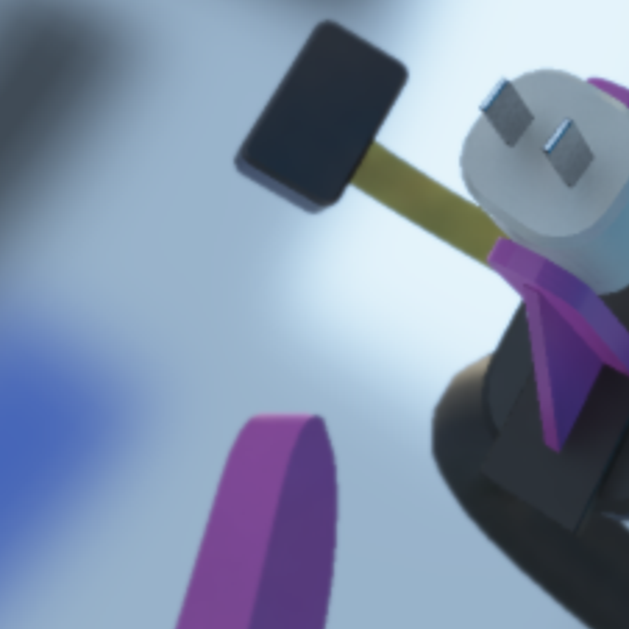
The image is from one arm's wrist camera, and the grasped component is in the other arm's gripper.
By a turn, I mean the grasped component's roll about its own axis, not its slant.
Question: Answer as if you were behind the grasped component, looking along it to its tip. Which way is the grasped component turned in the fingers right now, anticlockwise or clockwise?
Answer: Anticlockwise
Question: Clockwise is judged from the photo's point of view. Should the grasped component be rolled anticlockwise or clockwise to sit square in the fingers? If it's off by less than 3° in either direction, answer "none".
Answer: Anticlockwise
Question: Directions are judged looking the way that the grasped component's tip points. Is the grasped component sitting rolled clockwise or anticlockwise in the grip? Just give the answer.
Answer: Anticlockwise
